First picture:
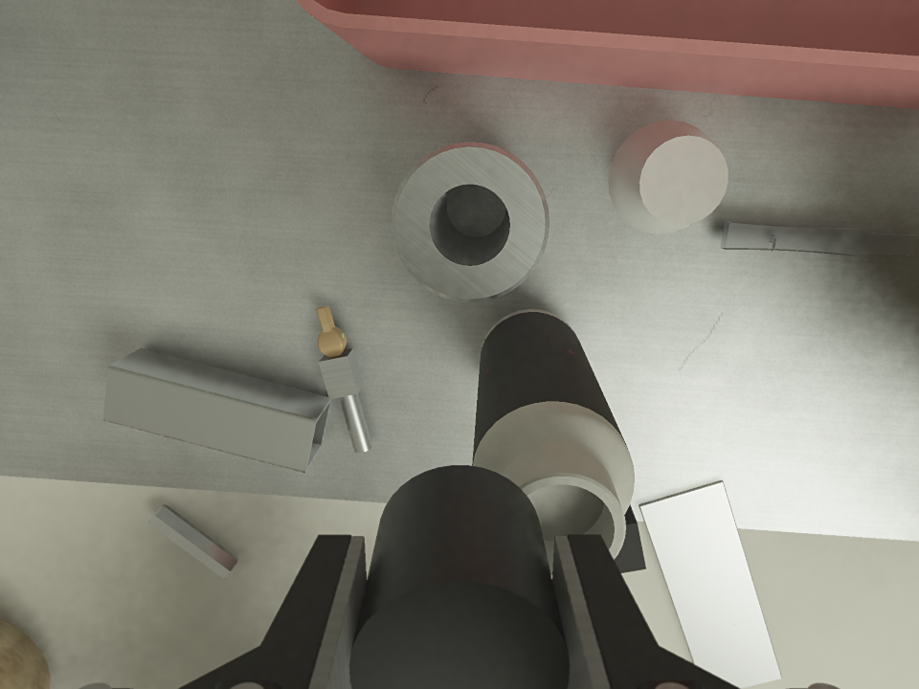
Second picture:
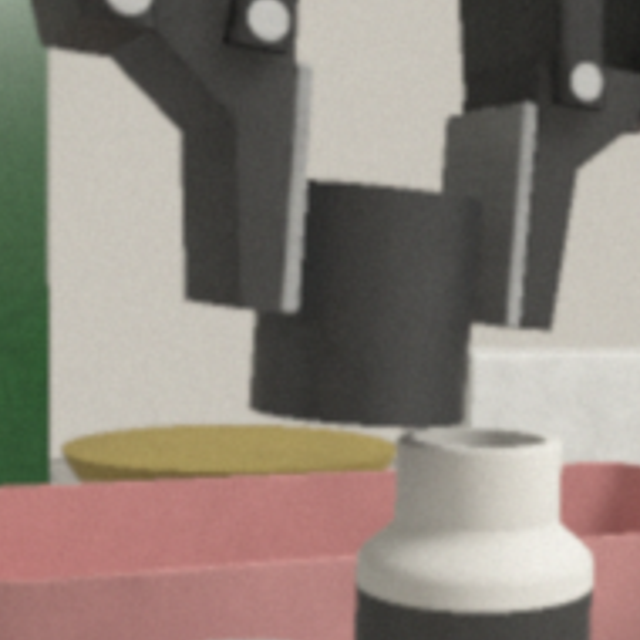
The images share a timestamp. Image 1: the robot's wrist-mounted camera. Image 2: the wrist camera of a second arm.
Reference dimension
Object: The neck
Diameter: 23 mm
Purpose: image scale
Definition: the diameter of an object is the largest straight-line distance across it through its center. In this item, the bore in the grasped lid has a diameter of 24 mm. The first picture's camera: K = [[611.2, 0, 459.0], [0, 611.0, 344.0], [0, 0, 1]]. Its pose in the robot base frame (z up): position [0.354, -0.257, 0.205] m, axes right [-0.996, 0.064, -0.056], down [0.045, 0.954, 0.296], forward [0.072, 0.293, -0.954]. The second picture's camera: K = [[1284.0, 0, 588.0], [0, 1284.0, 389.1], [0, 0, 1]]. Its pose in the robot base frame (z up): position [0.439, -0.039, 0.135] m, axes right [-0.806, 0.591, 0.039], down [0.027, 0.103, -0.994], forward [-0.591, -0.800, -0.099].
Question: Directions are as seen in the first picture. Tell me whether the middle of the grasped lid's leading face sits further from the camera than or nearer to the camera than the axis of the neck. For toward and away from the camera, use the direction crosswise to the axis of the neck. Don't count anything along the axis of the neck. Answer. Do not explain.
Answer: nearer

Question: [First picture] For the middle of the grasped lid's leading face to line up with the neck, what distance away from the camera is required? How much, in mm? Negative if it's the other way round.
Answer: 1.8

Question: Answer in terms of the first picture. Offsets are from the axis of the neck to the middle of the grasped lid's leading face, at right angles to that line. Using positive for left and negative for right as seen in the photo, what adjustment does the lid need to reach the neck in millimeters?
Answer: -17.9 mm

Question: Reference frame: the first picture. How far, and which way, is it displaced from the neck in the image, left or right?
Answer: 17.9 mm left

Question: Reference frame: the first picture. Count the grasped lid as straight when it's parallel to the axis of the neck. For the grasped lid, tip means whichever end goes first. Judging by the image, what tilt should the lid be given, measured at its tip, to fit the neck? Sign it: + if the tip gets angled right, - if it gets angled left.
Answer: 3°

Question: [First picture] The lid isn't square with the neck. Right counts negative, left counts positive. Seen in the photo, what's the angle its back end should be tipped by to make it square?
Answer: 3°
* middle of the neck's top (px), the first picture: (561, 531)
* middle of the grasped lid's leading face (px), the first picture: (459, 536)
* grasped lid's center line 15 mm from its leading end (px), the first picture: (459, 595)
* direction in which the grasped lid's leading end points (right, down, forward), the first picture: [0.00, -0.29, 0.96]
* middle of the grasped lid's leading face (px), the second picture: (357, 415)
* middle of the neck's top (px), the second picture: (479, 437)
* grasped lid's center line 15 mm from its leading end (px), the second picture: (366, 302)
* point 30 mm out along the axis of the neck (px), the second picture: (486, 222)
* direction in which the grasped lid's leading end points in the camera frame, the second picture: [-0.09, 0.99, 0.07]
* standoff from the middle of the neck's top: 3.7 mm
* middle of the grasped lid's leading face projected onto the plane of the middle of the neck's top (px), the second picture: (357, 442)
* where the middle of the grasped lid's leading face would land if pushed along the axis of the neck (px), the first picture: (460, 524)

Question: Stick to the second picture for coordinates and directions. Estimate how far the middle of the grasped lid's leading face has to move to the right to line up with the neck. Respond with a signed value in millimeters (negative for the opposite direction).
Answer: 16.6

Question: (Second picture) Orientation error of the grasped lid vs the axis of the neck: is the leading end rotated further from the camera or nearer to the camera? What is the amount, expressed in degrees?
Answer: 1° nearer
